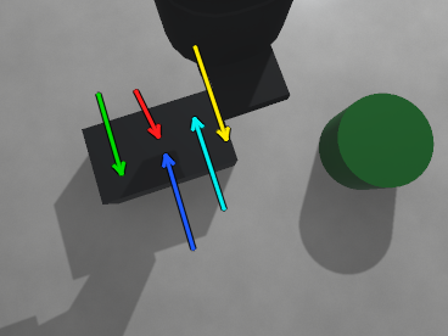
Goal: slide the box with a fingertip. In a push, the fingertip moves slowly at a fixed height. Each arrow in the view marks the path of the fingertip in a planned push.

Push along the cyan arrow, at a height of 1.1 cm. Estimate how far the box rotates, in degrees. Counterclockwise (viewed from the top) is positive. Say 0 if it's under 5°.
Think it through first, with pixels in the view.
The push goes from (224, 208) to (194, 118).
In the view, it goes mostly up.
The center of mass is at (163, 148).
The push's line passes right of the center of mass.
Pushing up, right of the center of mass, turns it counterclockwise.
Answer: 50
